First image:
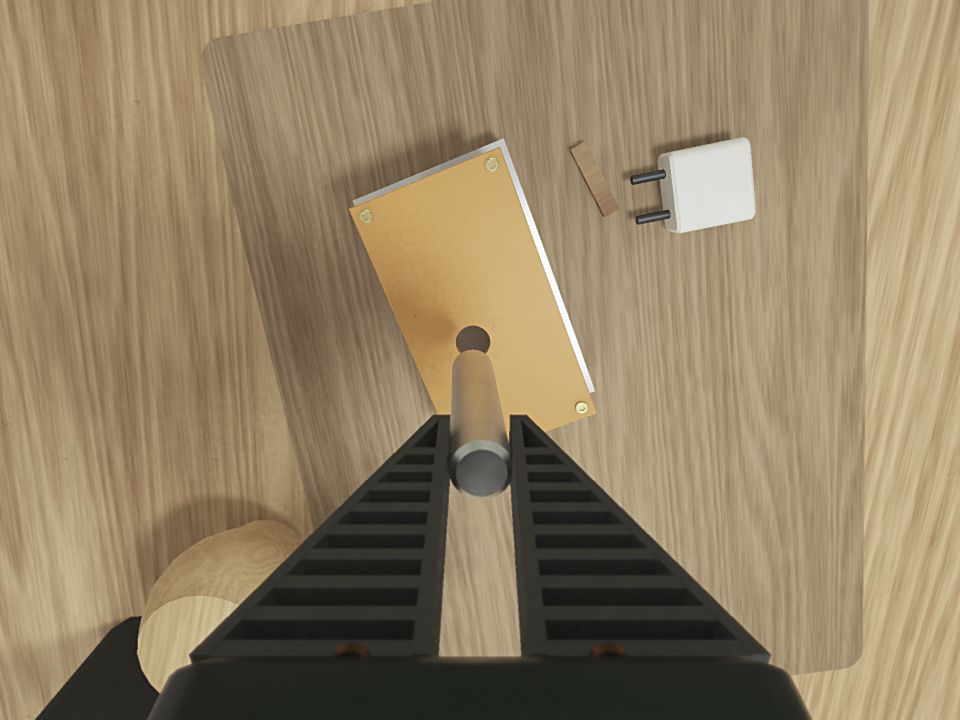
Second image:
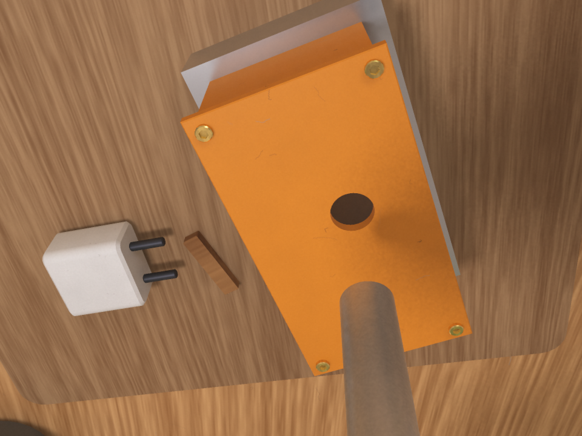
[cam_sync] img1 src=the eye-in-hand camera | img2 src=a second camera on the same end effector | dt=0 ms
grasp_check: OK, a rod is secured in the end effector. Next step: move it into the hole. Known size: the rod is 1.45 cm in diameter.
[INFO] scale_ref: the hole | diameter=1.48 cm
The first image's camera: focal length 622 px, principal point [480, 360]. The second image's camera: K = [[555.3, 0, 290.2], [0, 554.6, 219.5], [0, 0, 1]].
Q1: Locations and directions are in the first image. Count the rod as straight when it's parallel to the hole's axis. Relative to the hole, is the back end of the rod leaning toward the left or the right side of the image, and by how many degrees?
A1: Toward the right side, 2 degrees
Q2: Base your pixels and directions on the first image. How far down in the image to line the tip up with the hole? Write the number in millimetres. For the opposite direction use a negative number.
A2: 1
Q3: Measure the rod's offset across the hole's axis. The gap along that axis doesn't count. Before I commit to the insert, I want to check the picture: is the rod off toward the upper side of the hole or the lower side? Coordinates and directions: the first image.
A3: It's off toward the upper side in the picture.
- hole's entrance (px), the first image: [473, 342]
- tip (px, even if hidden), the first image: [472, 368]
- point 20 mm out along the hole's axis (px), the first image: [472, 354]
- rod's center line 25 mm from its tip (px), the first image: [474, 389]
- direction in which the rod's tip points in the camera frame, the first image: [-0.04, -0.26, 0.97]
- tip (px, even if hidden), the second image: [366, 298]
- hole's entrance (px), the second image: [352, 212]
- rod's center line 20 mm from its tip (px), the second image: [373, 353]
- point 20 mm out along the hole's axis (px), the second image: [358, 246]
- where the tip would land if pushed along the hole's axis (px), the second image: [351, 214]
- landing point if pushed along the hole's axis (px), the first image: [473, 340]
